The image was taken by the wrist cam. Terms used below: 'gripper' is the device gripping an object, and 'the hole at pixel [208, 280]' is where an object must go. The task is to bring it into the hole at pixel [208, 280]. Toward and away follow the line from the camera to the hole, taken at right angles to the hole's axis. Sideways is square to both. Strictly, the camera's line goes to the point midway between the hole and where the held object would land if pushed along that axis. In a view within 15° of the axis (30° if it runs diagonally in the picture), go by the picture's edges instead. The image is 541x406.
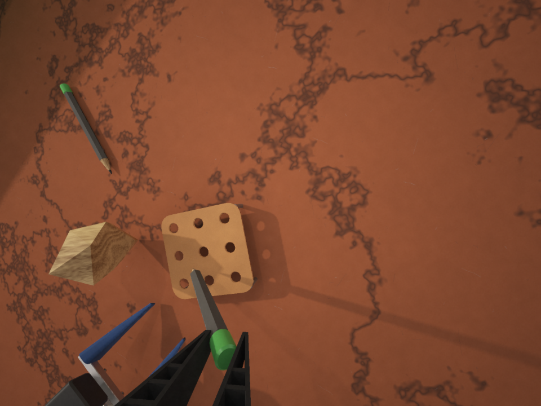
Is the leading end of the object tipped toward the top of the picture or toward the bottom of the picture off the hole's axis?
Up

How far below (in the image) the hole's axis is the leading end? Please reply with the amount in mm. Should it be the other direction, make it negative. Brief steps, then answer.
Leading end at (193, 268), hole at (208, 280)
Gap along the axis ≈ 13.7 mm
Pushed straight in, it lands at (200, 264)
Its miss has a component of 17.9 px toward the top of the picture
Scale that way ≈ 0.9 px/mm
Offset = 17.9 / 0.9 = 19.9 mm
Answer: -19.9

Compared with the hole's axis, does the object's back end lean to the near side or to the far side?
Near side

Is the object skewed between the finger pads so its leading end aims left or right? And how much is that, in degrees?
30° left

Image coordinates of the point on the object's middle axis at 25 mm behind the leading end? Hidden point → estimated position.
(195, 275)

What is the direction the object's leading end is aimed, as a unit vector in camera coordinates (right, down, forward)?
[-0.43, 0.03, 0.90]

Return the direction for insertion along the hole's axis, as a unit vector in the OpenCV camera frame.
[0.22, -0.02, 0.98]

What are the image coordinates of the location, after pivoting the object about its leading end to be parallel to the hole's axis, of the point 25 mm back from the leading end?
(178, 277)
